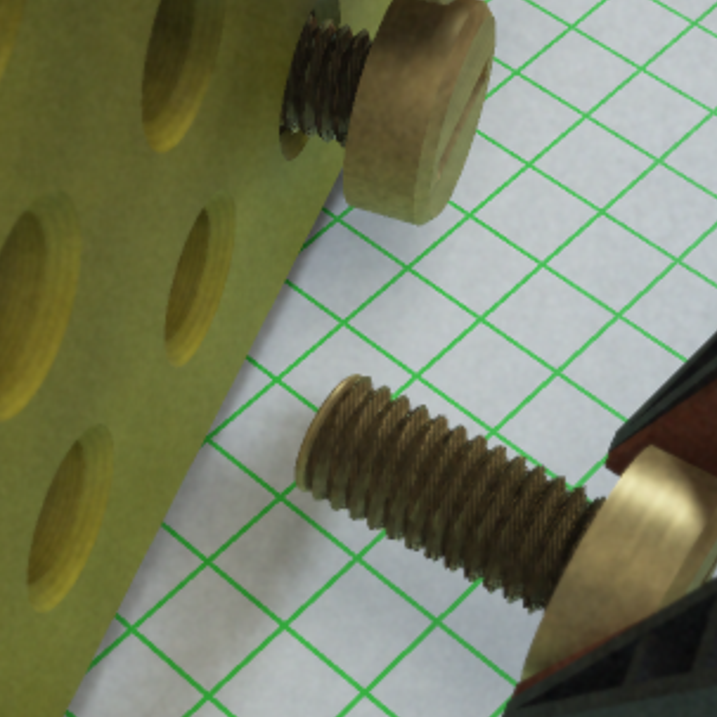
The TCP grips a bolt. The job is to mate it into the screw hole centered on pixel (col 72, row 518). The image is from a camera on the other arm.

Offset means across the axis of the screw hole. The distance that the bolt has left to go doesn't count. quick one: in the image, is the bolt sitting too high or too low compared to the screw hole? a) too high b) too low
a

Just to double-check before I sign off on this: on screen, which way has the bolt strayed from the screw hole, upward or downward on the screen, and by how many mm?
Upward, 14.4 mm

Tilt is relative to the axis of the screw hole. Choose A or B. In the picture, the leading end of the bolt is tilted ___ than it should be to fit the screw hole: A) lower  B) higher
B

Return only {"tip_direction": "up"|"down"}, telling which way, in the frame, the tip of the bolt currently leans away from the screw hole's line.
{"tip_direction": "up"}

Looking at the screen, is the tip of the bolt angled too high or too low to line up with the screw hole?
Too high

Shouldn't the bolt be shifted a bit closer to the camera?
Yes

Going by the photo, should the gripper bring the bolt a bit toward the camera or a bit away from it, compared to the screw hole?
A bit toward the camera, 6.8 mm.

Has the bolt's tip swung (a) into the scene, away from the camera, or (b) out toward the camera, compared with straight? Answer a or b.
a
